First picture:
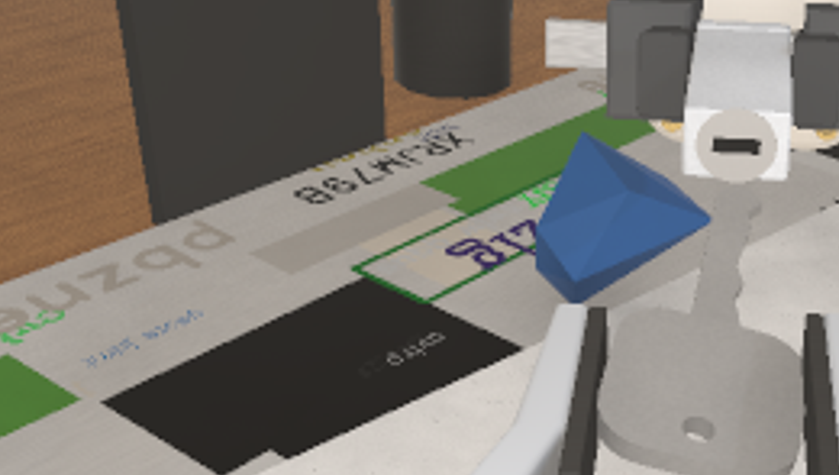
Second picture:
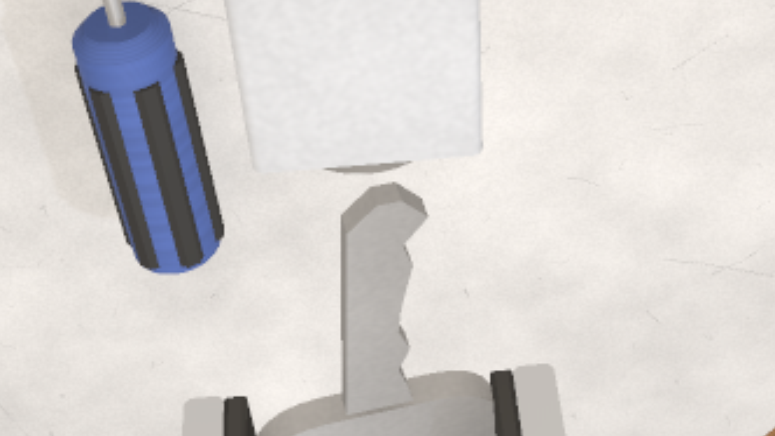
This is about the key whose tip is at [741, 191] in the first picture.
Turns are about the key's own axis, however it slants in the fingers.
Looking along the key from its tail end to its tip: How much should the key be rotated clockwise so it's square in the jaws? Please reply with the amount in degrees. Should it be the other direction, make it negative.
-11.2
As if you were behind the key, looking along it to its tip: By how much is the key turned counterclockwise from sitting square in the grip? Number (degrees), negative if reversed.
-11.2
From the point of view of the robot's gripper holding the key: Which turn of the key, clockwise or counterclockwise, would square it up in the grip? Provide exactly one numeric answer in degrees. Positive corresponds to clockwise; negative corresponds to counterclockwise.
-11.2
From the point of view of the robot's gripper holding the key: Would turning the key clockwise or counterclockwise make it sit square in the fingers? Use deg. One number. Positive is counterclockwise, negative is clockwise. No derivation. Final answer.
11.2
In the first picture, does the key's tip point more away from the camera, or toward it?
Away
